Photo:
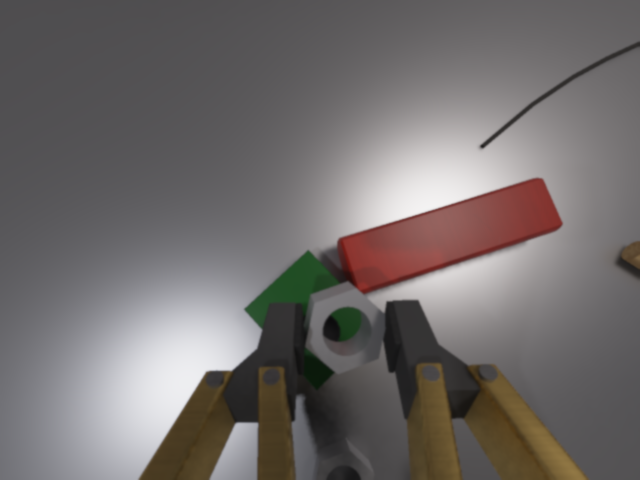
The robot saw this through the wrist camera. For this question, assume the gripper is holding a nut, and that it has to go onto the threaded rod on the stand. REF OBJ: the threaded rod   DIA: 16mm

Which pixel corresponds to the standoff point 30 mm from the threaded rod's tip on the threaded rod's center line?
[326, 342]
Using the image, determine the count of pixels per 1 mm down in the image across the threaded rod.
2.6
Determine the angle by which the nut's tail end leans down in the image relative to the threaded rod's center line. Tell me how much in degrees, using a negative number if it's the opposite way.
+13
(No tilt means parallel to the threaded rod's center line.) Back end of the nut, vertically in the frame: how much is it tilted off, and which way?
13°, down
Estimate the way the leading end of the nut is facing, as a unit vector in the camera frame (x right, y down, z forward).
[-0.13, -0.05, 0.99]
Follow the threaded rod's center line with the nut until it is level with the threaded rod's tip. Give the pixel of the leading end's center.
[337, 318]
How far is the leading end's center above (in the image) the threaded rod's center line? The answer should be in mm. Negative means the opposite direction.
+5.3
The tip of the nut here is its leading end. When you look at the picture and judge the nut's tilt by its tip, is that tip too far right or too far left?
The tip is too far left.
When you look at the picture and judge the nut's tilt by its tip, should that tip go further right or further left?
The tip should go further right.
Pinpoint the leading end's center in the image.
[339, 319]
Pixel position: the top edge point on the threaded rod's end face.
[320, 313]
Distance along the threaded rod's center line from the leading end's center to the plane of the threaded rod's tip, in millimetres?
Can't tell exactly when looking along the axis: probably 1 to 16 mm. A side view would help.
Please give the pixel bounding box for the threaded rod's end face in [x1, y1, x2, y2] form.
[302, 313, 339, 351]
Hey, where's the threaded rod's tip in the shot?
[320, 332]
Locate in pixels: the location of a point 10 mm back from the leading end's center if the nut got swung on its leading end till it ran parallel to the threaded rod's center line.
[342, 321]
